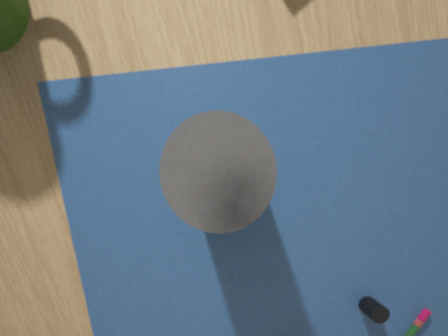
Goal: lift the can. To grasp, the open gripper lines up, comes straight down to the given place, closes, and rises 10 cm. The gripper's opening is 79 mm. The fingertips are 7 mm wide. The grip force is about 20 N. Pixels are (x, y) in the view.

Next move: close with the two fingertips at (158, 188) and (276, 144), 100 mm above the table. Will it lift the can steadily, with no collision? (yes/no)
yes
